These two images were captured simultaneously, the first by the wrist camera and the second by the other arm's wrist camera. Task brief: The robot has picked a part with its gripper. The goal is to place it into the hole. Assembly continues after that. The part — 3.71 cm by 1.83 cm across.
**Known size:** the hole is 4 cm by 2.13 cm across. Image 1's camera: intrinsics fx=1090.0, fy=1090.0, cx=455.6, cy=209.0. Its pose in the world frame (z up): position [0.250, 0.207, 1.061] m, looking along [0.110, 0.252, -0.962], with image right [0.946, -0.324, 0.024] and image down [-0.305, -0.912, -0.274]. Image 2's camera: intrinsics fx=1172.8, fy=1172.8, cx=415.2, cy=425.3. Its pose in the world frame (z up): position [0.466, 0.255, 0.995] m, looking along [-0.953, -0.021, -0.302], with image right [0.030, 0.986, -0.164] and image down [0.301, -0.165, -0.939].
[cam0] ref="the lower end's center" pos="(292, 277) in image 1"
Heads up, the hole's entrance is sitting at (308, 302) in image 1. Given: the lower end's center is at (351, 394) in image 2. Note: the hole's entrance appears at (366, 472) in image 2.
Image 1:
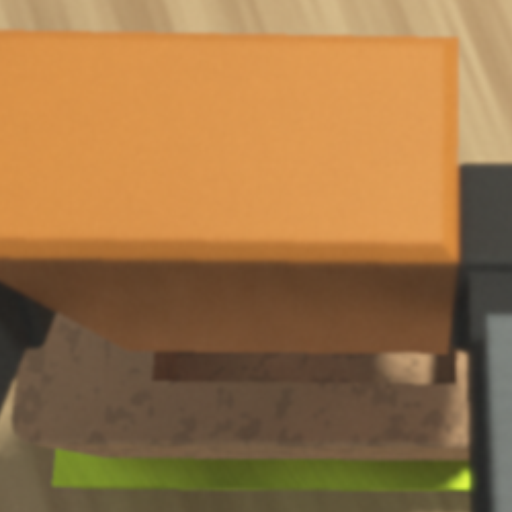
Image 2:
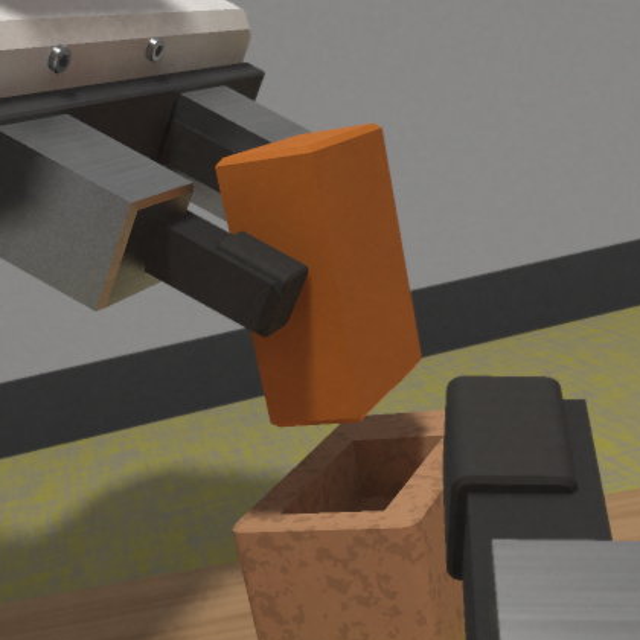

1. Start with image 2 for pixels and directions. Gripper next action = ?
It's lined up and straight, so slide it straight in.
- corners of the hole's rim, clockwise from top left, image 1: (164, 224), (457, 227), (457, 383), (151, 381)
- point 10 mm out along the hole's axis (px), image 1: (299, 287)
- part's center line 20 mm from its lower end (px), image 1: (269, 235)
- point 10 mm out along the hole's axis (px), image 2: (358, 425)
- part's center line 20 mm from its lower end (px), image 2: (332, 296)
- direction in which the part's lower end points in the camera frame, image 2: [0.17, 0.94, 0.30]
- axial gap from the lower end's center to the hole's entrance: 16 mm
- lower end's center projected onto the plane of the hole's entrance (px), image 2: (366, 472)
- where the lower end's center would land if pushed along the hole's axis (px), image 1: (307, 303)

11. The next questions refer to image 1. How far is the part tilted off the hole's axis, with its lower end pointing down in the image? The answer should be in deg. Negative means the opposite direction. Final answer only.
0

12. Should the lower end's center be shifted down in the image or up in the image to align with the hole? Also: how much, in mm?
0 mm
